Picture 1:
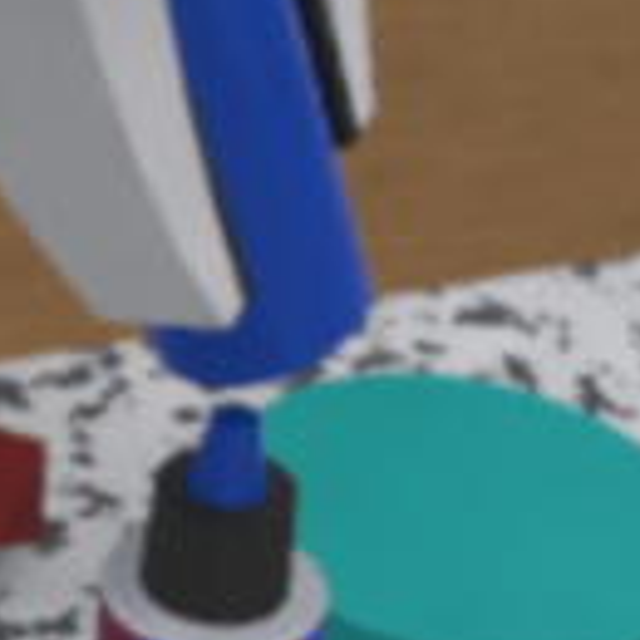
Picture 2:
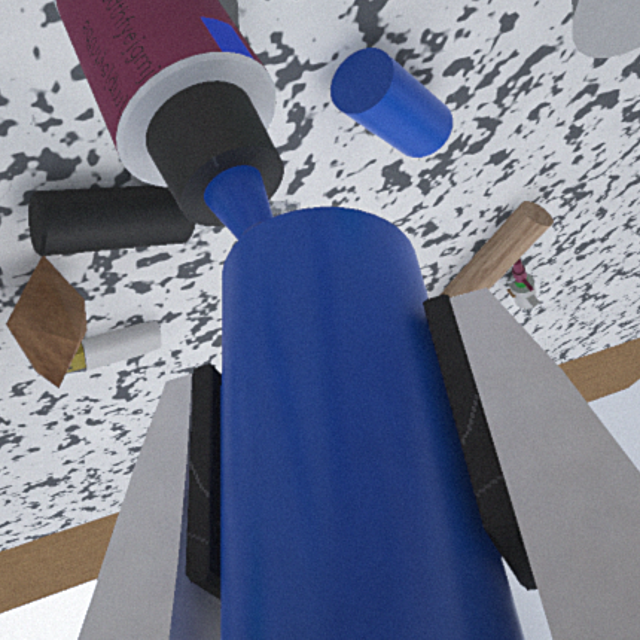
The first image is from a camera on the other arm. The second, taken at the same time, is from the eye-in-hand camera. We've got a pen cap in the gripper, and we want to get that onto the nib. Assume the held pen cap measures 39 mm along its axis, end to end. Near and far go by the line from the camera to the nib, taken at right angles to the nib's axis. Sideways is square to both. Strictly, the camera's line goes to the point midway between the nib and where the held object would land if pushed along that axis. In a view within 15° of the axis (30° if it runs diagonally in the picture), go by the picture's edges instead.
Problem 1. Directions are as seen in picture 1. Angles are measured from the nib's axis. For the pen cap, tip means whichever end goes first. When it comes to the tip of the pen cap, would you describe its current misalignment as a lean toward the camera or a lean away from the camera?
Away

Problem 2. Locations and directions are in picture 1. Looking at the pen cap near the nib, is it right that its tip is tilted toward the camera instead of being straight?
No

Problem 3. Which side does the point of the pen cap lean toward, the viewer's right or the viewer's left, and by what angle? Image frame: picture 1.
The viewer's right, 22°

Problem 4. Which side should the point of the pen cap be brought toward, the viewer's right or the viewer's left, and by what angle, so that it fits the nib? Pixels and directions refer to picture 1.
The viewer's left, 22°

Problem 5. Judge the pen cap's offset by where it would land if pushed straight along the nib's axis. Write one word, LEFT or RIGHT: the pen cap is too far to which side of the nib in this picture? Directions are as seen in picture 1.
RIGHT

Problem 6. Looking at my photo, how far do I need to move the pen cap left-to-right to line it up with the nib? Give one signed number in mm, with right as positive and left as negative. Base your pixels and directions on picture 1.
-1.3 mm

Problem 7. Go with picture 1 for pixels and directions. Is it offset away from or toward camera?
Away

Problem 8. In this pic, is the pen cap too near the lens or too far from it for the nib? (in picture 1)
Too far
